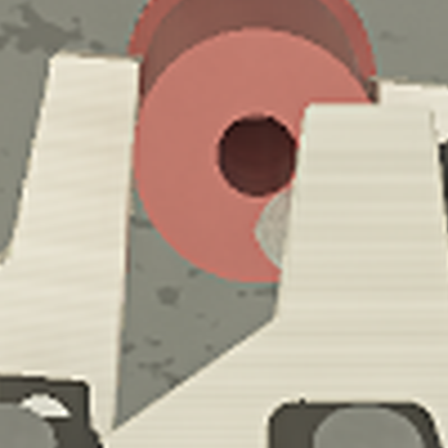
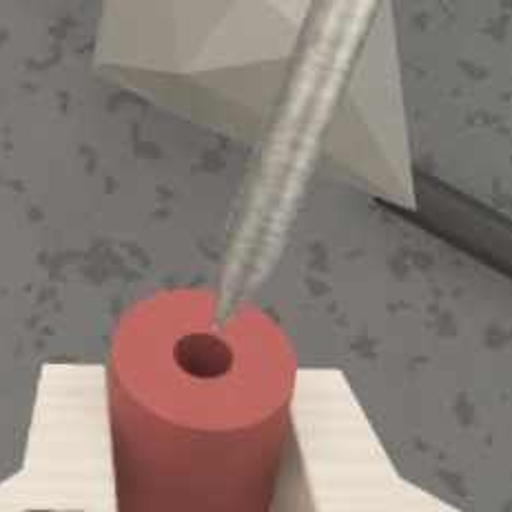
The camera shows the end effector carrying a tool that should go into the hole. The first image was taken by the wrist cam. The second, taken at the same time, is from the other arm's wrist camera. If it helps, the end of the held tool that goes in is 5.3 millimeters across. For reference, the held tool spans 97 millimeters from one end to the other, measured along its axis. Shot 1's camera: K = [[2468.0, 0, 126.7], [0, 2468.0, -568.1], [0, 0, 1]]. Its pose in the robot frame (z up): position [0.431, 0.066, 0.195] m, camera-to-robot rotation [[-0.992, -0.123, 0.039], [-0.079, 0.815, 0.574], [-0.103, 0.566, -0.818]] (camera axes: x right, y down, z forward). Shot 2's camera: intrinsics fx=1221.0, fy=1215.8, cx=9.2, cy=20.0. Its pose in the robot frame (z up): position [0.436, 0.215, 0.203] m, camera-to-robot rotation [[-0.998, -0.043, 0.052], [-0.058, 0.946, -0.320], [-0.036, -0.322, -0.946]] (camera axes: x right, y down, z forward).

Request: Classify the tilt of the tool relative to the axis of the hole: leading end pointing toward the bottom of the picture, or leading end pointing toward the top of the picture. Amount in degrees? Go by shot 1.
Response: 14° down
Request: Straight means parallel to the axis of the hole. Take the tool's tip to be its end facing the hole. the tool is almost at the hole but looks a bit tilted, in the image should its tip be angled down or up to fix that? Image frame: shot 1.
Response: its tip should be angled up.
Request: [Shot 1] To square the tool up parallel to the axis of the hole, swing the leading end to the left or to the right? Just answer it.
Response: Right
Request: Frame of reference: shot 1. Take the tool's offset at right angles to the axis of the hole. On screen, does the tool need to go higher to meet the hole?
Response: Yes
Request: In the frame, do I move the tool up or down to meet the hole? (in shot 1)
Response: up
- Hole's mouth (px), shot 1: (257, 155)
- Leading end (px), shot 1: (259, 232)
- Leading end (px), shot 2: (217, 328)
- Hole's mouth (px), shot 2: (203, 355)
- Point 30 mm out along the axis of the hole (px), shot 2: (237, 104)
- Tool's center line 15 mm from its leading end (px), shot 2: (274, 183)
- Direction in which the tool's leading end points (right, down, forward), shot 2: [-0.28, 0.92, 0.28]
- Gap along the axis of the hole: 7.3 mm
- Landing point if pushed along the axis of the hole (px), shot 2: (210, 383)
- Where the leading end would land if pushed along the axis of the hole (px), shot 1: (257, 205)
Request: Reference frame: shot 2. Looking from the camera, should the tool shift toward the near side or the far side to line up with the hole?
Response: Far side
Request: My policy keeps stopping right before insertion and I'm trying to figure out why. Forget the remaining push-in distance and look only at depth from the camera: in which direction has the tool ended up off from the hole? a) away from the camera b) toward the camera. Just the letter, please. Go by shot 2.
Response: b
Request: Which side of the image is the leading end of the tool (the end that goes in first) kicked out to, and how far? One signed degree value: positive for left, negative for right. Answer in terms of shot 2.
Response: 12°
